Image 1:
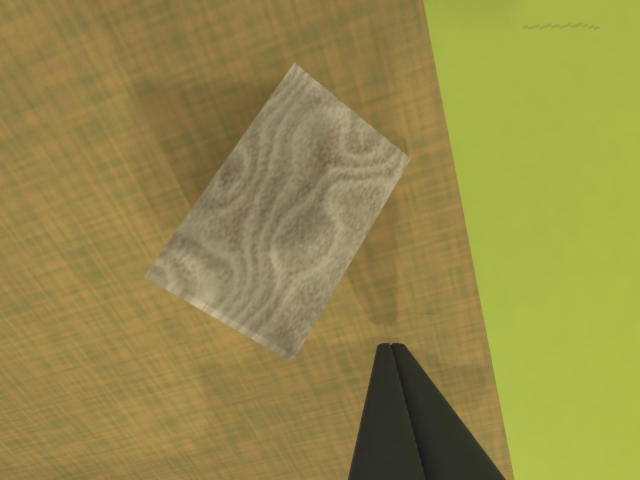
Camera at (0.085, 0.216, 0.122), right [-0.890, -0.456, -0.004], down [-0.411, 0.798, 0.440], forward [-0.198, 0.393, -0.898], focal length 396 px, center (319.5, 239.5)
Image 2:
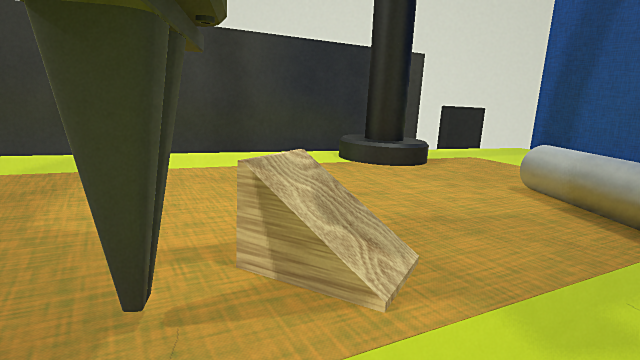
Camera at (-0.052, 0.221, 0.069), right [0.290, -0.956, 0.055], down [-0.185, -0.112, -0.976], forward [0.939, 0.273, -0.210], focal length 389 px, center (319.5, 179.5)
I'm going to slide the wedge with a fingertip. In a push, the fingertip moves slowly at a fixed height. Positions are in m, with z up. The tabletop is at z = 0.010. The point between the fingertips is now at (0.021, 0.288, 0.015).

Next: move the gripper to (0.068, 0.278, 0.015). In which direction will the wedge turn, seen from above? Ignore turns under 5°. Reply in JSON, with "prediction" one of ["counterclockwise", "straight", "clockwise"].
{"prediction": "clockwise"}

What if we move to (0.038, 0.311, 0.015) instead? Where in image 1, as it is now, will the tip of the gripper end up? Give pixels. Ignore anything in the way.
(316, 374)

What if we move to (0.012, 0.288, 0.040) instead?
(429, 416)
